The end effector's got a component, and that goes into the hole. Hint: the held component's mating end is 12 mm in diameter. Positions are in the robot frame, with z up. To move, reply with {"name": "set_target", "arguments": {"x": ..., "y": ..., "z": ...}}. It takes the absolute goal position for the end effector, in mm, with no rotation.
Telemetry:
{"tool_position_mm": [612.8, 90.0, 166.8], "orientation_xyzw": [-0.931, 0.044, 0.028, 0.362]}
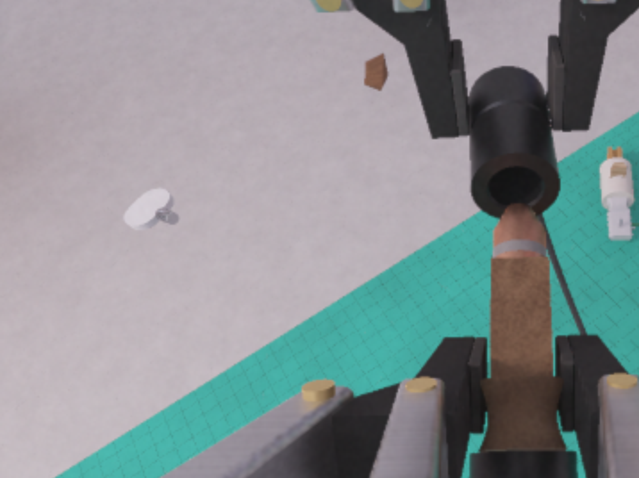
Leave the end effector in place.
{"name": "set_target", "arguments": {"x": 612.8, "y": 90.0, "z": 166.8}}
